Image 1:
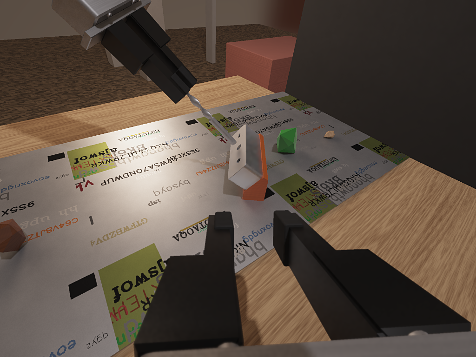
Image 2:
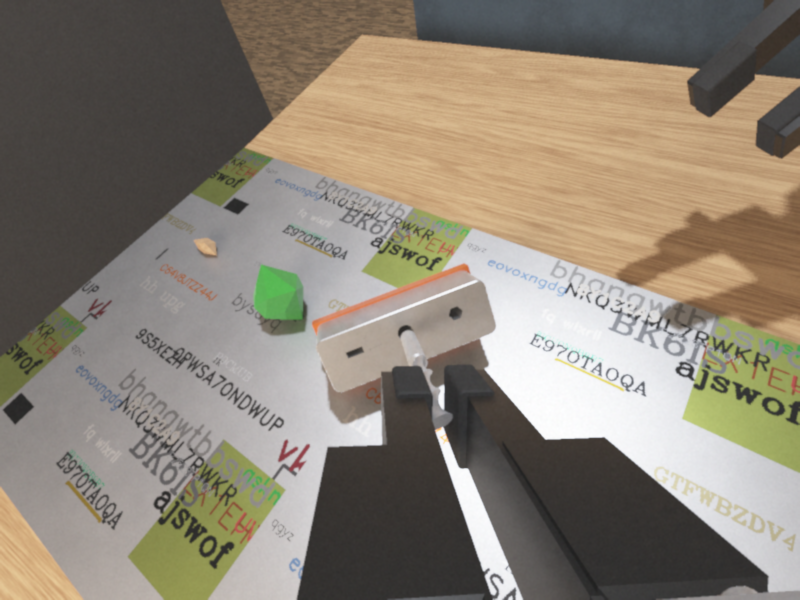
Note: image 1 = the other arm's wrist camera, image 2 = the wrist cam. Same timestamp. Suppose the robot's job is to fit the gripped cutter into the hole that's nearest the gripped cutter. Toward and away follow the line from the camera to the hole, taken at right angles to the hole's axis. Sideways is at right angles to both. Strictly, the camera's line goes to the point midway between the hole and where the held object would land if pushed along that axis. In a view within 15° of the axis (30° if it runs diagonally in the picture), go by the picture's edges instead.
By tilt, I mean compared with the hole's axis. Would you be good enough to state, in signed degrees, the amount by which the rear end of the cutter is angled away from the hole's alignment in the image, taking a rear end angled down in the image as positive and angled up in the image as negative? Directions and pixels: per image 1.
-8.7°

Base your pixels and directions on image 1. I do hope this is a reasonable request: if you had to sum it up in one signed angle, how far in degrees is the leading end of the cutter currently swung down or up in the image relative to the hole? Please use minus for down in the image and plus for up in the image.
-8.7°

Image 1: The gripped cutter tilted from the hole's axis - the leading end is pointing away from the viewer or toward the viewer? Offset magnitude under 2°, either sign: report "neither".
neither

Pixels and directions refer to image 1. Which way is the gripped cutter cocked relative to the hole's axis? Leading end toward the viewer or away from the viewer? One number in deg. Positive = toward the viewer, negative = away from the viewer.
-1.4

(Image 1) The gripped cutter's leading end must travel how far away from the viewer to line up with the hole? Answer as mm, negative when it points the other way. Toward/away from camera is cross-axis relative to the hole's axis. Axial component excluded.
0.1
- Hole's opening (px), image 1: (239, 147)
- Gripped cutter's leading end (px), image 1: (234, 143)
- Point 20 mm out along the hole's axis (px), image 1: (226, 137)
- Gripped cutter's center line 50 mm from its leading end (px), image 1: (206, 113)
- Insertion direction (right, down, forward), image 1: [0.75, 0.51, 0.42]
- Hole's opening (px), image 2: (405, 332)
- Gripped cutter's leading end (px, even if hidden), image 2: (408, 337)
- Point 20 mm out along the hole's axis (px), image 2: (413, 347)
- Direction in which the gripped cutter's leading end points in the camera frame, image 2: [-0.07, -0.15, 0.99]
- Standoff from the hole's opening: 7.7 mm
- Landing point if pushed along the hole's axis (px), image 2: (405, 332)
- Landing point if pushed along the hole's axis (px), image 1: (239, 146)
